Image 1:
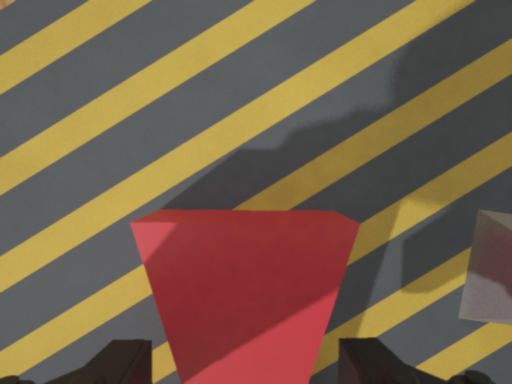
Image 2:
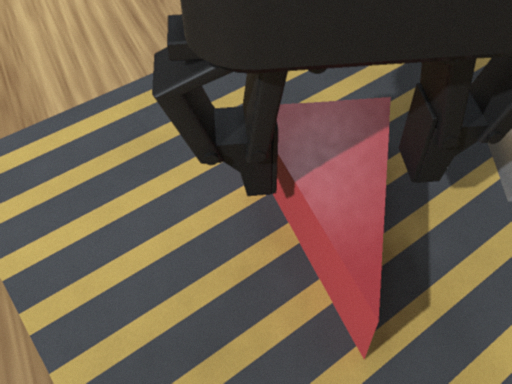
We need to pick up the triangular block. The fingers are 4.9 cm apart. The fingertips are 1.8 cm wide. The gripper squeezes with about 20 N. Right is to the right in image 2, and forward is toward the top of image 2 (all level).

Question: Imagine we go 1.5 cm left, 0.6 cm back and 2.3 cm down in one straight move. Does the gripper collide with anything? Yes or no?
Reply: Yes
